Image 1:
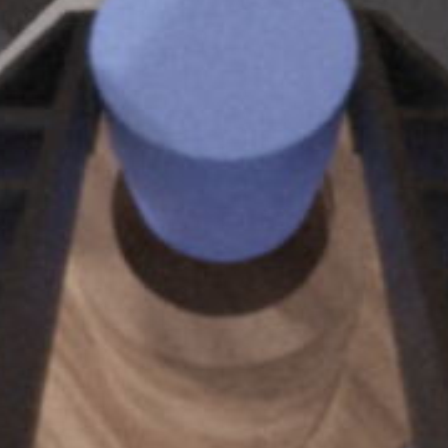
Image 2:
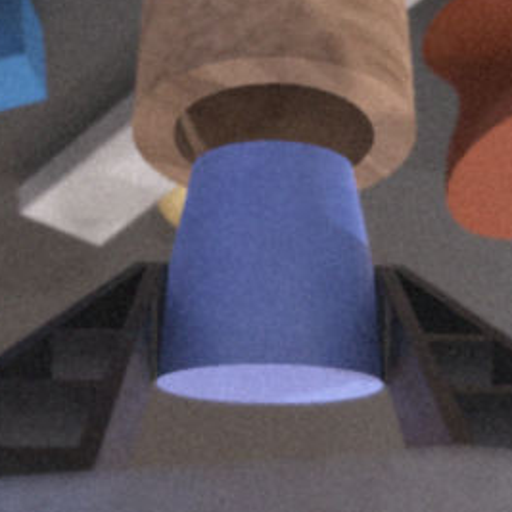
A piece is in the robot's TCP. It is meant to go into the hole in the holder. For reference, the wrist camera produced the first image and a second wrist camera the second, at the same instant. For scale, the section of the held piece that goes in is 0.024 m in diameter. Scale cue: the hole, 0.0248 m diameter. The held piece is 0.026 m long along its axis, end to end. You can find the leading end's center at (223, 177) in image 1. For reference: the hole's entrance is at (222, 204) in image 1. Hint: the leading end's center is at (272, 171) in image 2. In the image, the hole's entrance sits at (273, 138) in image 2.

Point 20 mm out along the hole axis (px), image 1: (222, 133)
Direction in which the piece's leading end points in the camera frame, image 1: [0.00, 0.68, 0.74]
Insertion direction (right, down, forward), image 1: [0.00, 0.56, 0.83]
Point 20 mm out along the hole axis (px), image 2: (272, 291)
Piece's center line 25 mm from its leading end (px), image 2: (269, 379)
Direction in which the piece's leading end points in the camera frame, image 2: [0.01, -0.91, 0.42]
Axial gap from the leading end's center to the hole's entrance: 3.6 mm
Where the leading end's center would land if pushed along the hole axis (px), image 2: (272, 145)
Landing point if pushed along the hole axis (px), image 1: (224, 189)
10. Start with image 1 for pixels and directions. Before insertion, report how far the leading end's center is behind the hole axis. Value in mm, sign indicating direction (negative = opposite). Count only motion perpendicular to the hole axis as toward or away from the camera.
1.7
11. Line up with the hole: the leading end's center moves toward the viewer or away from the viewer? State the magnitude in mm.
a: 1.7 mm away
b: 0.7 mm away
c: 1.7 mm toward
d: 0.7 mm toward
c
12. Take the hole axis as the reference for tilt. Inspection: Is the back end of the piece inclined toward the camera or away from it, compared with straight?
The back end is inclined 9° away from the camera.
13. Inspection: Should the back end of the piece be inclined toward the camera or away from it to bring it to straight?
The back end should be inclined 9° toward the camera.
